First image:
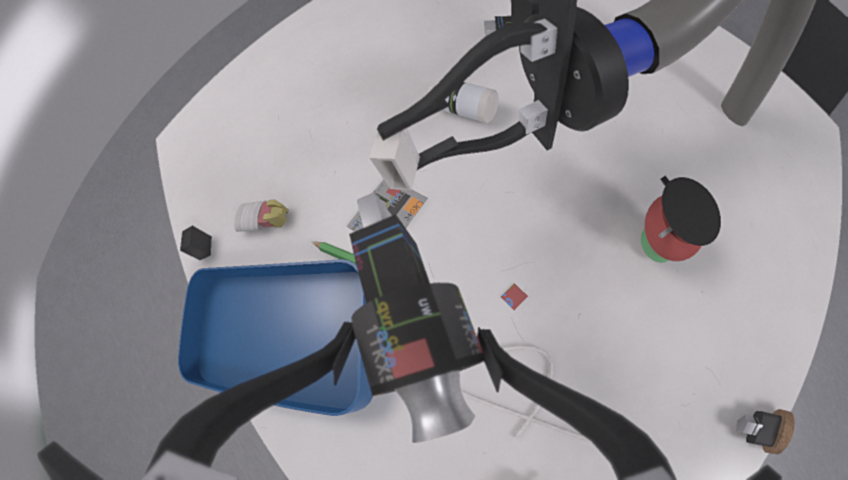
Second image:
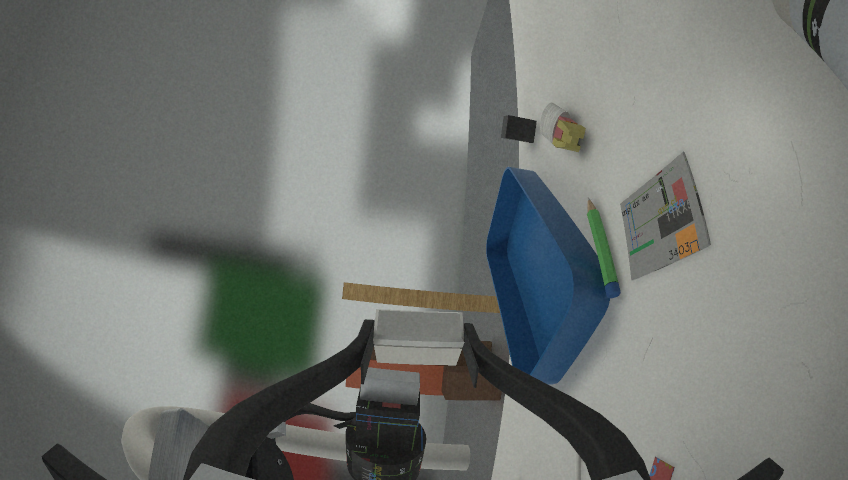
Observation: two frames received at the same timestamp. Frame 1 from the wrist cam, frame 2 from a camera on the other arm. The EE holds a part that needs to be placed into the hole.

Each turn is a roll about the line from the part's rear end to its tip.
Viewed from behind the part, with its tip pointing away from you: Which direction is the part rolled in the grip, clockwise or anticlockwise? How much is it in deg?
Anticlockwise, 18 deg
